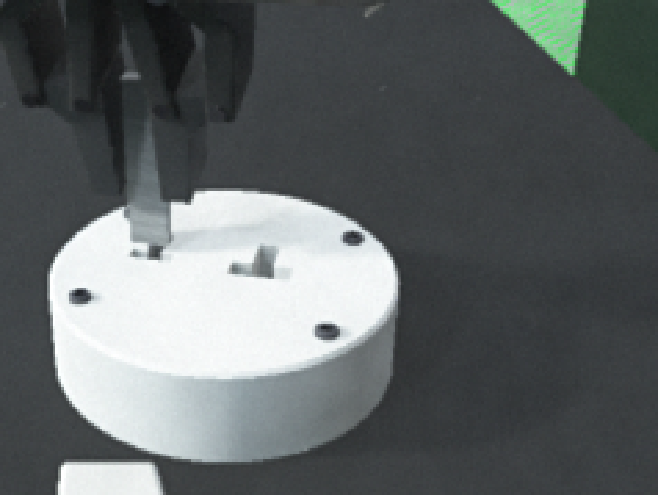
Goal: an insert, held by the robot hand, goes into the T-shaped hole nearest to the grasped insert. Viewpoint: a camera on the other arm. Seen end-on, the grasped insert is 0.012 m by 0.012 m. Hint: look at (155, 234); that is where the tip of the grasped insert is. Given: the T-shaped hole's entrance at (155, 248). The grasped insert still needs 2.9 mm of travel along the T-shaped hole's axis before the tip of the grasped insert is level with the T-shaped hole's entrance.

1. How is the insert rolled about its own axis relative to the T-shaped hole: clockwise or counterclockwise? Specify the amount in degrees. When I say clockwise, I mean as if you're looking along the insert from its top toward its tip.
Unclear from this view: somewhere between 13.0° clockwise and 20.0° counterclockwise. A closer look or another angle would help.
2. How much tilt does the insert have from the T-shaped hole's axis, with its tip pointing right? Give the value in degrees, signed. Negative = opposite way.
0.3
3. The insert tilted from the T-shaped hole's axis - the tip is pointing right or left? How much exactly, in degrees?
0.3° right
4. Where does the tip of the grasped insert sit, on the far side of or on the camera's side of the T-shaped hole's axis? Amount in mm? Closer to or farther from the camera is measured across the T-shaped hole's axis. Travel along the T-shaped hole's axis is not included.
3.1 mm to the far side
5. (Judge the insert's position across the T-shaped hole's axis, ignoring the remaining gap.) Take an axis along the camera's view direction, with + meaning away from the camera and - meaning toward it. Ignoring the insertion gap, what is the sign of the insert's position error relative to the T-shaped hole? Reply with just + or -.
+
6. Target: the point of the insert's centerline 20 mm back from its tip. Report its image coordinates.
(152, 176)
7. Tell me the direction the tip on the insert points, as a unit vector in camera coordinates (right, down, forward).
[0.07, 0.87, 0.49]
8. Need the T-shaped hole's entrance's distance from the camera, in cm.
32.6 cm
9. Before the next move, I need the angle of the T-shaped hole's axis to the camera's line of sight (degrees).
59.4
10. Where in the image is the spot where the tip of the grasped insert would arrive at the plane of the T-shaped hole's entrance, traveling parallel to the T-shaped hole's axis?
(155, 243)
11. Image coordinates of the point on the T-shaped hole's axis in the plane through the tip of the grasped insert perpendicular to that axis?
(155, 239)
